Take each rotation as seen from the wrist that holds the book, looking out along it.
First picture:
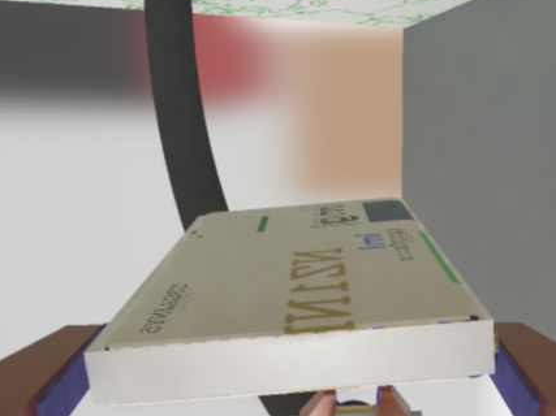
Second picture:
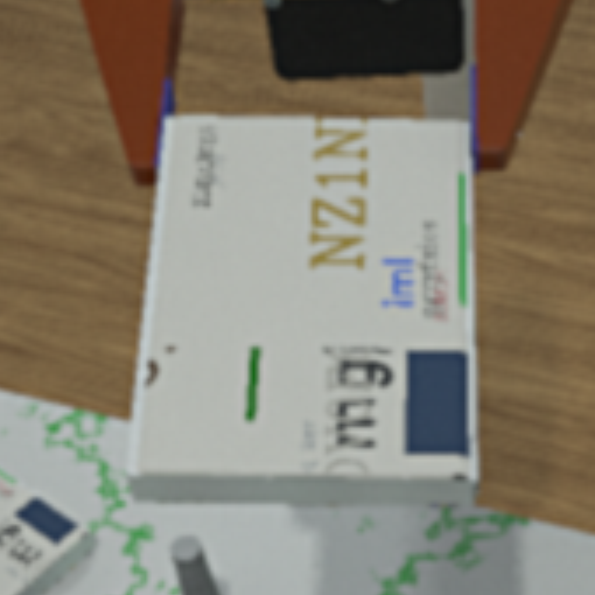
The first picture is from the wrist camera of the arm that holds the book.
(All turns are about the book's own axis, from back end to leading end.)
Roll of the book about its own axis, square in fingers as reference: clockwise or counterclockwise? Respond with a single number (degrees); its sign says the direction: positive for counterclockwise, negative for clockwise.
5
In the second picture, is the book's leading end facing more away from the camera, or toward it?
Toward
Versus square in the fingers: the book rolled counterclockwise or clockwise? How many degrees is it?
Counterclockwise, 5°
